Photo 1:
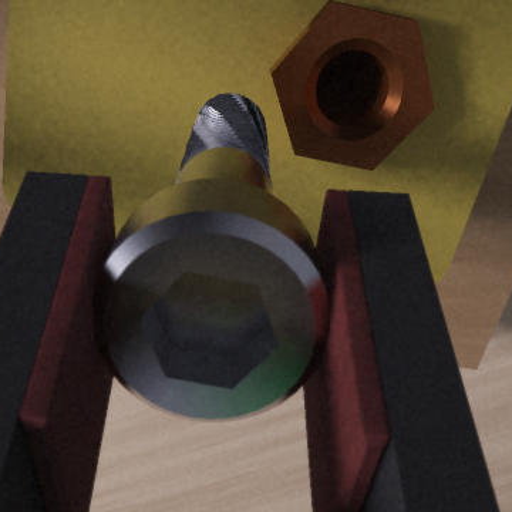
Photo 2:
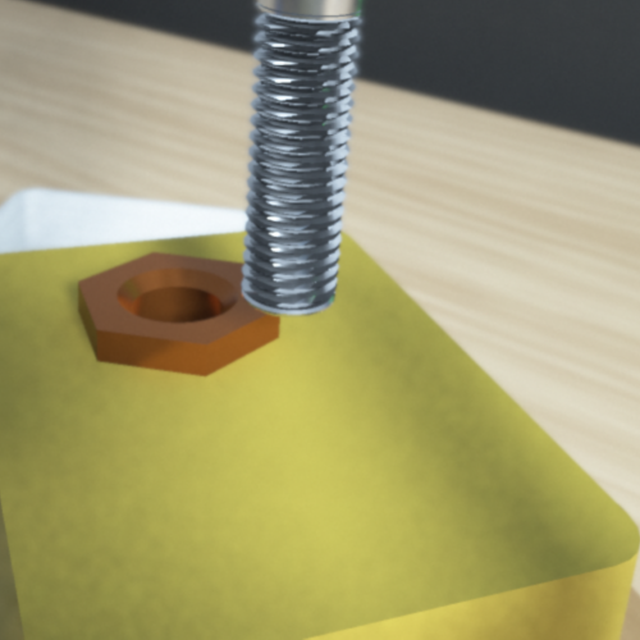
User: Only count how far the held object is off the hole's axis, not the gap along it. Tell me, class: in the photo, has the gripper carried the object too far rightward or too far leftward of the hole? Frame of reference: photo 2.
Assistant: It has carried it too far rightward.

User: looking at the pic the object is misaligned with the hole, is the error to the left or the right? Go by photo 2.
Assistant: to the right

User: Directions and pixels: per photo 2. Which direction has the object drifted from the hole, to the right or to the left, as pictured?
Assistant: It has drifted to the right.

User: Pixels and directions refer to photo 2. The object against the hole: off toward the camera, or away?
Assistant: toward the camera
